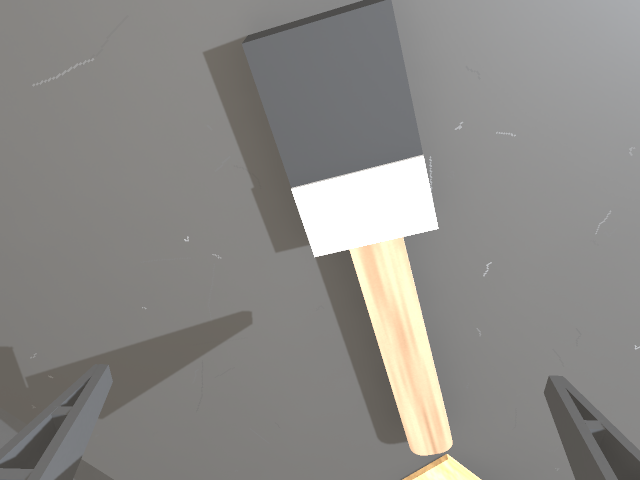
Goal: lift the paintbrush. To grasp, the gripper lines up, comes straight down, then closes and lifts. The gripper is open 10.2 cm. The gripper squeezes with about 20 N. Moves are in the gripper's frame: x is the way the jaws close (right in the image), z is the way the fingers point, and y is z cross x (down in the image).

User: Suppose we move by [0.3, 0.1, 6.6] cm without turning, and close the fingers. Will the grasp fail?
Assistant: No.
